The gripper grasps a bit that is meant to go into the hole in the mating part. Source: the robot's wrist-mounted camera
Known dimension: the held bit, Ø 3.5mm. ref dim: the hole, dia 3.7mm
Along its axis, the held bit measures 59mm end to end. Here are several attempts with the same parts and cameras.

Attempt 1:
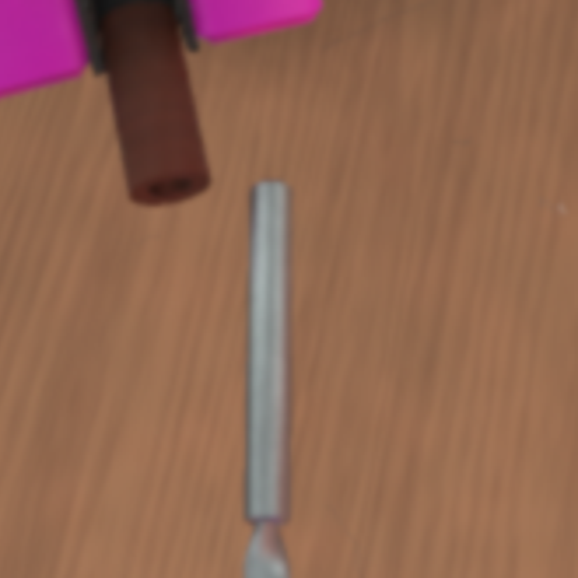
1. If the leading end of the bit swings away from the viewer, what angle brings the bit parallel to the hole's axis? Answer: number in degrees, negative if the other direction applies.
-4
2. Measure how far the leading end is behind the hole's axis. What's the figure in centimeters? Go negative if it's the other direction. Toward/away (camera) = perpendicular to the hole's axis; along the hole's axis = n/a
-0.1
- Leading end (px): [271, 186]
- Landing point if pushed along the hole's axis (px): [265, 162]

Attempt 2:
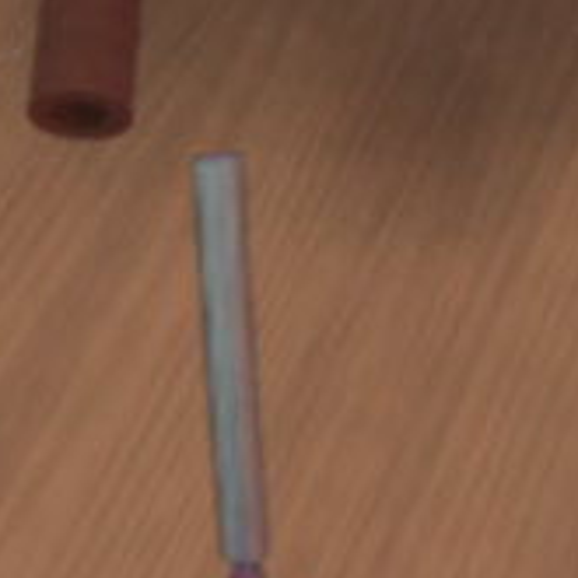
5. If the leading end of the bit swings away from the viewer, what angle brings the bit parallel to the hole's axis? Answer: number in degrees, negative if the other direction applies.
23
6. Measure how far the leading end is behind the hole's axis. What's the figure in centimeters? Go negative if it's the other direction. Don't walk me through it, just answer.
0.1
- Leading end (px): [216, 154]
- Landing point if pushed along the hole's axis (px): [217, 130]

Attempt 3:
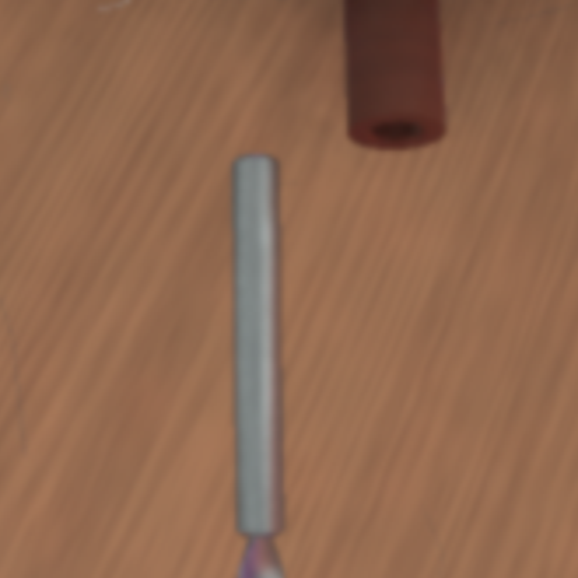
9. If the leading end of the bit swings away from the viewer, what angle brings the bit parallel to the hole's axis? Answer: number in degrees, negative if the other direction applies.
7
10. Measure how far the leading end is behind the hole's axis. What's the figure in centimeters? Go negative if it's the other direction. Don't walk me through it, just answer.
0.4
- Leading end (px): [256, 158]
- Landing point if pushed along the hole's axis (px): [256, 154]

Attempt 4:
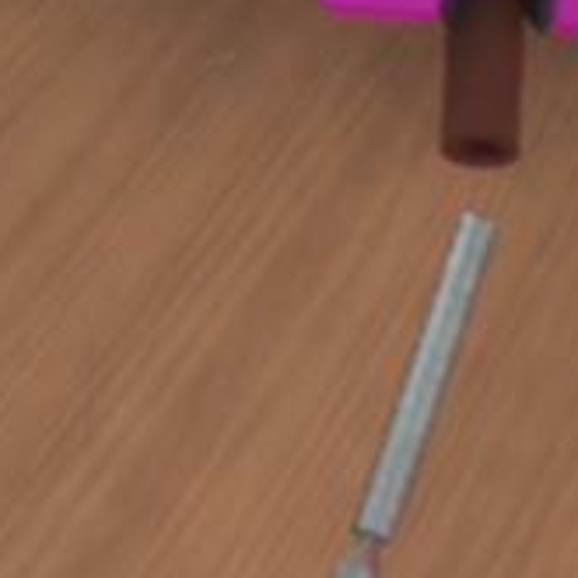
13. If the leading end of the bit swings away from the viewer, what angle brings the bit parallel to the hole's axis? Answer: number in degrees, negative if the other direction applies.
-2
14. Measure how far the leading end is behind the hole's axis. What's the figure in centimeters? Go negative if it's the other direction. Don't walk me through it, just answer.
-0.2
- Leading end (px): [478, 221]
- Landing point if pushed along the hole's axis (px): [483, 141]

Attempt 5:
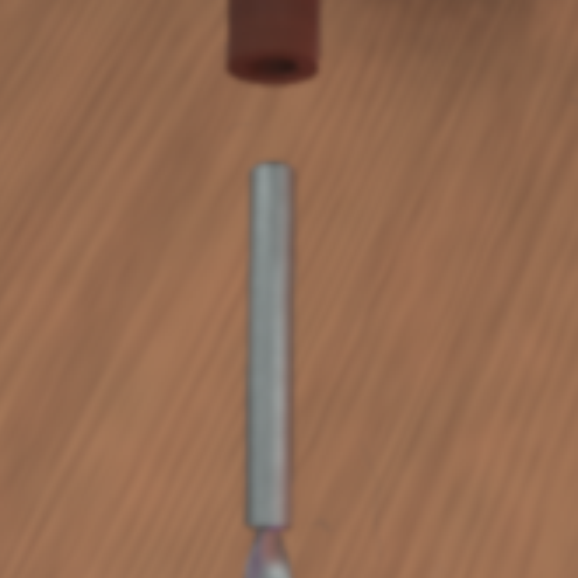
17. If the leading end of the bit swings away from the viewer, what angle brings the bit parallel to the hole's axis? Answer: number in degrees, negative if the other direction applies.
0
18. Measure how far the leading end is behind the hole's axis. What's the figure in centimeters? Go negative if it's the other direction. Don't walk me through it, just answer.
0.3
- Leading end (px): [272, 167]
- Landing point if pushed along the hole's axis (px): [274, 84]

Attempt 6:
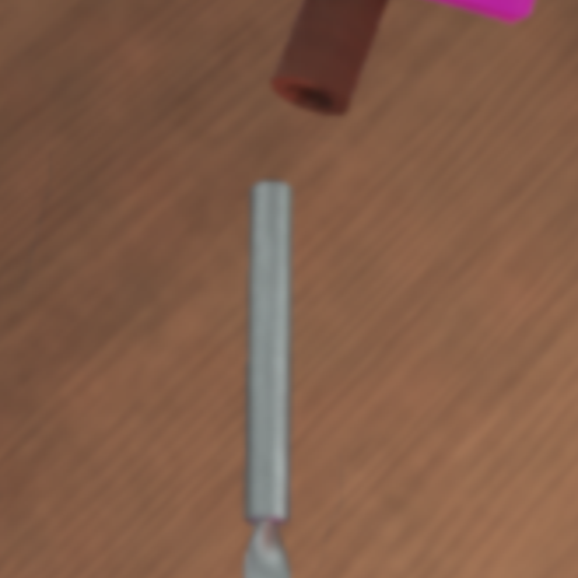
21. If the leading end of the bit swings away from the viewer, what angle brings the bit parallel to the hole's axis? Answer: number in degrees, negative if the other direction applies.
-10
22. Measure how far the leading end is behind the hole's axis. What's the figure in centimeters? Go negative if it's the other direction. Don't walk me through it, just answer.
-0.2
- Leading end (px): [271, 186]
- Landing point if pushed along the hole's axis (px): [309, 87]
